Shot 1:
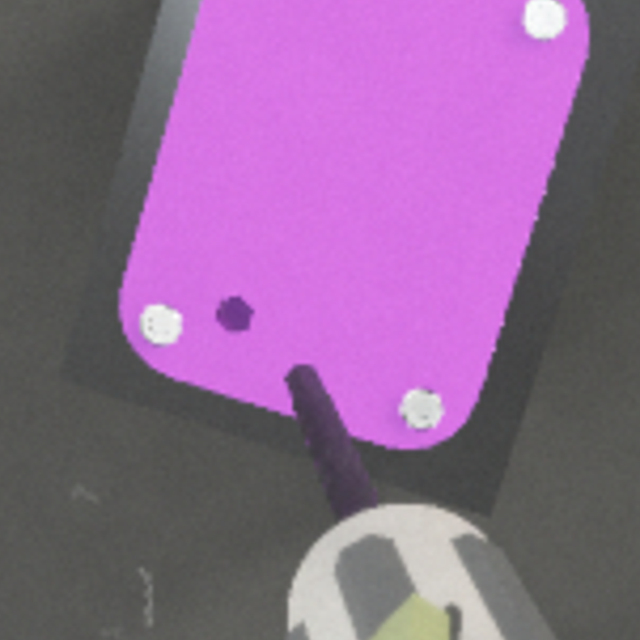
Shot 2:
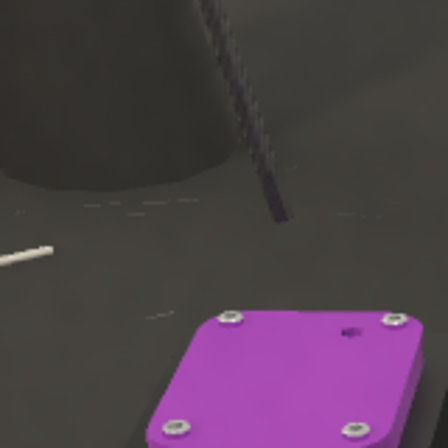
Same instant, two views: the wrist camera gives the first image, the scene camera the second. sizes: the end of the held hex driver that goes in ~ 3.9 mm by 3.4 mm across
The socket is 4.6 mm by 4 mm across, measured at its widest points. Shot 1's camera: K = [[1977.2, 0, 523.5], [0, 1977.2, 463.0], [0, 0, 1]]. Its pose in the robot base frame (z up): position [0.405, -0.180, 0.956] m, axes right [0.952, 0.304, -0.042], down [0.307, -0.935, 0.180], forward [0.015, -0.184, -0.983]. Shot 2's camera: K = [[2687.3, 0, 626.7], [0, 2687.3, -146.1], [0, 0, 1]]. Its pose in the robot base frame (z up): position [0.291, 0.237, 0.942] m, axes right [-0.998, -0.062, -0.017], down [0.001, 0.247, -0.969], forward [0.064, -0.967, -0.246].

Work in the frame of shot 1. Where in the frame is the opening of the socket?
[234, 314]
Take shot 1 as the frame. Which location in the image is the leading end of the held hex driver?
[302, 380]
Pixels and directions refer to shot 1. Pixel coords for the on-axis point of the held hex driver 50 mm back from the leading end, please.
[368, 536]
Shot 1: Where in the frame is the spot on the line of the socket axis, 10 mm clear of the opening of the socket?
[216, 324]
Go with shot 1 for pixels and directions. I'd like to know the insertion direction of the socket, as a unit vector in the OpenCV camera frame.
[0.04, -0.18, 0.98]
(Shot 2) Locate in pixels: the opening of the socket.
[351, 332]
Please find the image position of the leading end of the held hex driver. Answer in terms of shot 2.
[283, 219]
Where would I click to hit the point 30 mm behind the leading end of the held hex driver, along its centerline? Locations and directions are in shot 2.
[232, 67]
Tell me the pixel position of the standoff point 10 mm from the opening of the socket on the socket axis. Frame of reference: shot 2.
[349, 281]
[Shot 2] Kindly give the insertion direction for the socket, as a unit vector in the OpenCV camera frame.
[0.02, 0.97, 0.25]
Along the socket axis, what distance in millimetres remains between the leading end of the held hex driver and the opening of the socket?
21.7 mm
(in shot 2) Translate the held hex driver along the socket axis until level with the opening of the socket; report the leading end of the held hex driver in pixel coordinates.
[289, 329]
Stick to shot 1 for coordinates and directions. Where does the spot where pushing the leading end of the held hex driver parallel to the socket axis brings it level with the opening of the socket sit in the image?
[331, 353]
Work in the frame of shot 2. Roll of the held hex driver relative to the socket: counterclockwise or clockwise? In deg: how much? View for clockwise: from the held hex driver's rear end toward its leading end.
Hard to tell from this view: somewhere between 48° clockwise and 19° clockwise. I'd look again from closer, or from another side.
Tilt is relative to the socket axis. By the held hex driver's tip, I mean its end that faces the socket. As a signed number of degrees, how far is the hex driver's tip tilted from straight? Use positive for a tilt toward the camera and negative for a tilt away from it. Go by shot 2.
+5°
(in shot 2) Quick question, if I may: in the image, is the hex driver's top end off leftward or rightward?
It is off 15° leftward.
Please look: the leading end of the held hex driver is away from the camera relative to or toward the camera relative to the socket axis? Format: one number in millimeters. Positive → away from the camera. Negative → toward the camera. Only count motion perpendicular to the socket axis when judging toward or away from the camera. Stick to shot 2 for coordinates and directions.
3.0
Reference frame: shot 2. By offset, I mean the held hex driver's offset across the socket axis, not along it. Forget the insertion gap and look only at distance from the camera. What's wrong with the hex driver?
Too far from the camera.
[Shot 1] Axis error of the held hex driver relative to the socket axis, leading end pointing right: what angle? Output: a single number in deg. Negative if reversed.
-14
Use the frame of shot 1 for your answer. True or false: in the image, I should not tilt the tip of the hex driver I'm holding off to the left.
True
